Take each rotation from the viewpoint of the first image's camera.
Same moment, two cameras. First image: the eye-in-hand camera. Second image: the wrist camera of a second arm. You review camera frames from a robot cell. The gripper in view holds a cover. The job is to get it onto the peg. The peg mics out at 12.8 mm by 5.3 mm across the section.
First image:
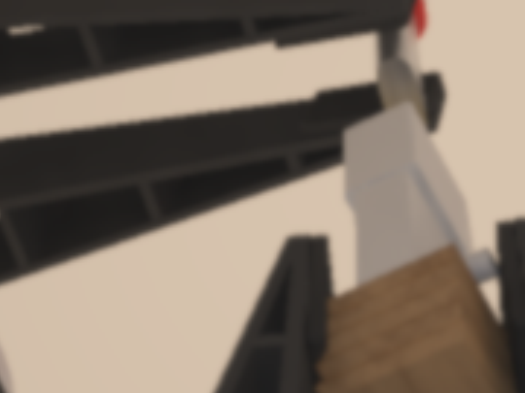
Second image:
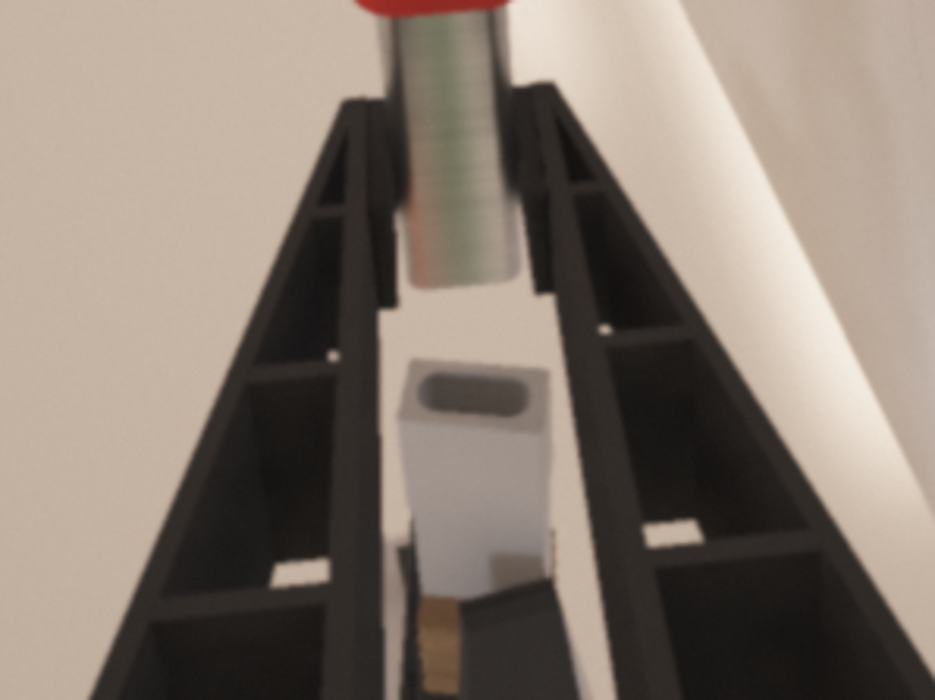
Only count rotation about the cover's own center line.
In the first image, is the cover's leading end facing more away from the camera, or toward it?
away
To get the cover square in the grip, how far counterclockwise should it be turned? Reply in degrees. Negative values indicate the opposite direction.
-23
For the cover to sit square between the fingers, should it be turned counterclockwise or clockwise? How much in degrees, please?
clockwise, 23 deg
